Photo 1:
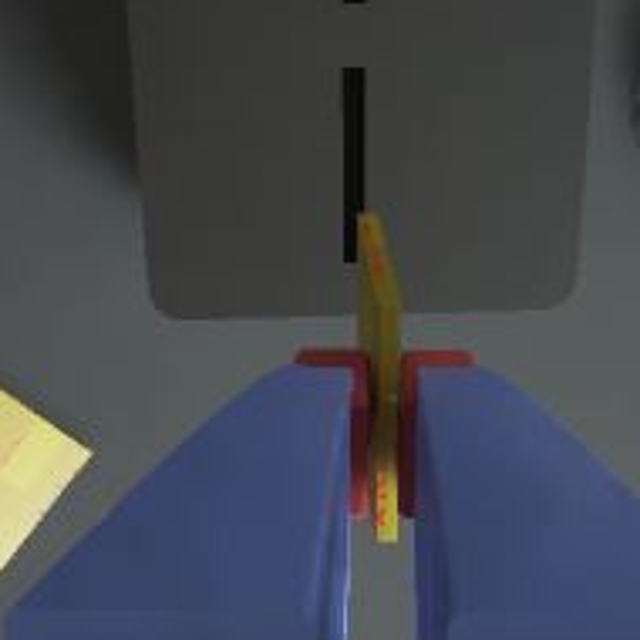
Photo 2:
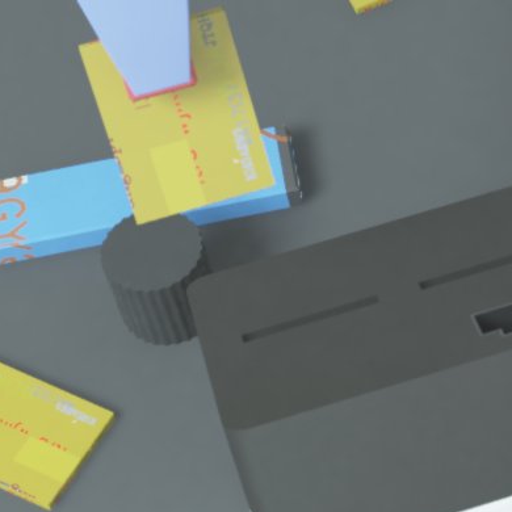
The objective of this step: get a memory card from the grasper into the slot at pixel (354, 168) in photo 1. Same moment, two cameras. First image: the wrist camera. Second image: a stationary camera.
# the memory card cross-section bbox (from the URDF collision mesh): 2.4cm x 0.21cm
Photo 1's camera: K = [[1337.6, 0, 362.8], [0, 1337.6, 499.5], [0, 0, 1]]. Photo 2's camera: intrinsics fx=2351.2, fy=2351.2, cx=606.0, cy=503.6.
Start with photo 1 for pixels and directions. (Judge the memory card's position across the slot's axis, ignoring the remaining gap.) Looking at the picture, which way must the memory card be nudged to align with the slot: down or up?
Up
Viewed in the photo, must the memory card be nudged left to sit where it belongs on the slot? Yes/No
No
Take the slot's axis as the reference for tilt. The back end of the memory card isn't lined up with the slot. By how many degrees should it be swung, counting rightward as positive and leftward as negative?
+2°
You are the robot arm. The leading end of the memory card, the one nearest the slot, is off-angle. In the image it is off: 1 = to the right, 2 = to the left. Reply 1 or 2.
1
